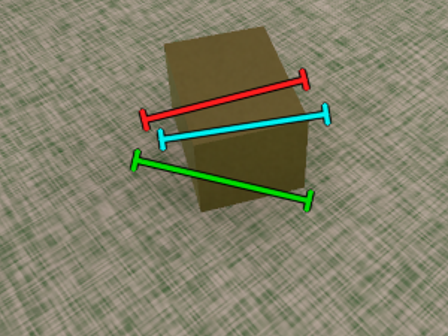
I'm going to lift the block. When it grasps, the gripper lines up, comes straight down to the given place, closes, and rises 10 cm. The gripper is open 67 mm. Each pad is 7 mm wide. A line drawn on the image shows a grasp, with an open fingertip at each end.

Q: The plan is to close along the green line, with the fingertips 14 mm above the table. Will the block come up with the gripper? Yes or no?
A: No
